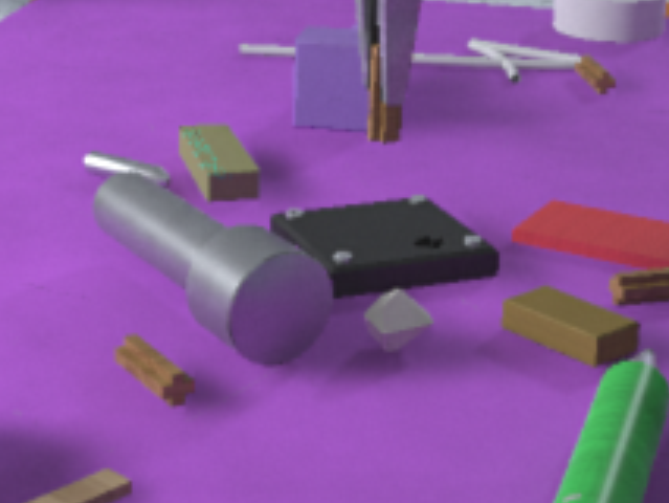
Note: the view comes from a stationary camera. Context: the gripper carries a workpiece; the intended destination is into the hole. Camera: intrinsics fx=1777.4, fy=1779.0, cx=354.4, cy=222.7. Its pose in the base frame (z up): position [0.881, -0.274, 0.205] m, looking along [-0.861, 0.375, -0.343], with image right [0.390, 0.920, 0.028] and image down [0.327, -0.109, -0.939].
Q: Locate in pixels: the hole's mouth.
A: (430, 242)

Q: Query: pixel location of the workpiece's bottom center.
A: (383, 140)

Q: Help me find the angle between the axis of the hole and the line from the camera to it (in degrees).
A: 69 degrees

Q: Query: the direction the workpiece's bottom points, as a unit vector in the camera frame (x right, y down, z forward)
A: [-0.05, 0.96, 0.29]

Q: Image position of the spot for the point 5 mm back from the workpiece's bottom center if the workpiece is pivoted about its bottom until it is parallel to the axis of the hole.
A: (384, 122)

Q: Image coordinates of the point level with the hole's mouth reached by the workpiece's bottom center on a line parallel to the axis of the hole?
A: (379, 248)

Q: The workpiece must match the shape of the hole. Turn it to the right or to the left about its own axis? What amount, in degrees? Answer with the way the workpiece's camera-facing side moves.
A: Unclear from this view: somewhere between 24 degrees left and 23 degrees right. I'd look again from closer, or from another side.

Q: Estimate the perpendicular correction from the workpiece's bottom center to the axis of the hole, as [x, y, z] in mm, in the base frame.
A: [0.5, 15.1, 0.0]

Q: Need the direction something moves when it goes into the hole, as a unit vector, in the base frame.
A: [0.00, 0.00, -1.00]

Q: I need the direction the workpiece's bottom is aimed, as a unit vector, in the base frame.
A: [0.04, -0.05, -1.00]

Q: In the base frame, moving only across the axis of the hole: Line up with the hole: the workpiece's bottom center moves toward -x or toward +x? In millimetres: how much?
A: +x, 0.5 mm

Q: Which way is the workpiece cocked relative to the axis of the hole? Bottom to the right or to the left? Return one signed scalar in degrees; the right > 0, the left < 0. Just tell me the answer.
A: -1

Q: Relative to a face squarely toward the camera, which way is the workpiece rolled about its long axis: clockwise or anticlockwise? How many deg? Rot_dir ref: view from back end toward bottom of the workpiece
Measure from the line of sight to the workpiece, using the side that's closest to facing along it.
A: Unclear from this view: probably between 13 degrees clockwise and 34 degrees anticlockwise. A closer look or another angle would help.

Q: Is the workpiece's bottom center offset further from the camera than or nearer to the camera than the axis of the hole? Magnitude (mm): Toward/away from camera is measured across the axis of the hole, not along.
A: Unclear from this view: somewhere between 11.0 mm nearer and 0.0 mm. I'd look again from closer, or from another side.

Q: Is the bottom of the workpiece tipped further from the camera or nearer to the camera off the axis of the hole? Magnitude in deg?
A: nearer, 3 degrees

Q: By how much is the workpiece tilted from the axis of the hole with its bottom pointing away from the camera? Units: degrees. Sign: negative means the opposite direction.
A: -3
